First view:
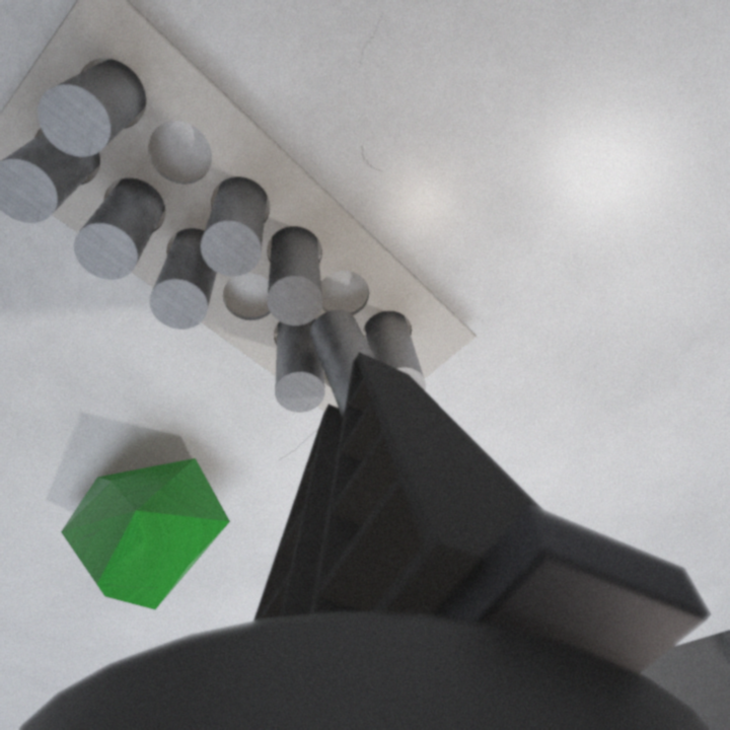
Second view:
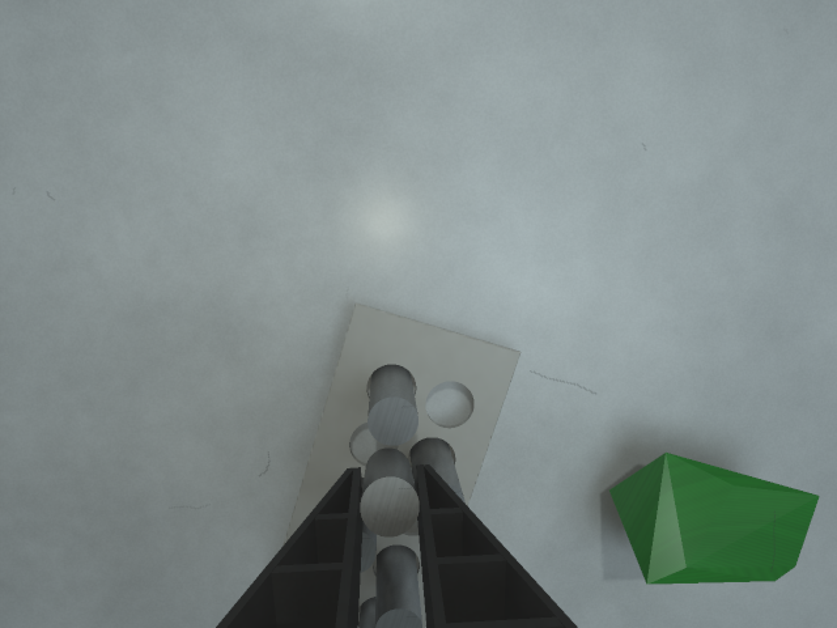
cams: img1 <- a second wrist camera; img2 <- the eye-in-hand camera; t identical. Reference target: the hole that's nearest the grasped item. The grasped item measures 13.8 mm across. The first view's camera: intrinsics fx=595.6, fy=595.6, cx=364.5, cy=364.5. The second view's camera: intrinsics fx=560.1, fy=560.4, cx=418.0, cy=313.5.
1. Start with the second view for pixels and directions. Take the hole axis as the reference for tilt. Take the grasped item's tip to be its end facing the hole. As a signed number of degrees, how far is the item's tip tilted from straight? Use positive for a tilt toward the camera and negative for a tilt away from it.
-13.2°

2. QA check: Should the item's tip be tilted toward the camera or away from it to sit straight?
The tip should be tilted 13.2° toward the camera.

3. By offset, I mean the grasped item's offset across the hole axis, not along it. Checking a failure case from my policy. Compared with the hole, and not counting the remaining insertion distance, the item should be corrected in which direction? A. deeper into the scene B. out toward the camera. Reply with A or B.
B

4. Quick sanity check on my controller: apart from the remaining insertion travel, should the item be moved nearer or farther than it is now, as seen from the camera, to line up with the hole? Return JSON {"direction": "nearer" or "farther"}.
{"direction": "nearer"}

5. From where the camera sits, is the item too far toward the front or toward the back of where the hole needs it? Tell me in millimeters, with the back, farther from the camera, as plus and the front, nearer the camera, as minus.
+2 mm

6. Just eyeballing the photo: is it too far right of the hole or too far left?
It's too far right.

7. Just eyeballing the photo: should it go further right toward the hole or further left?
It should go further left.
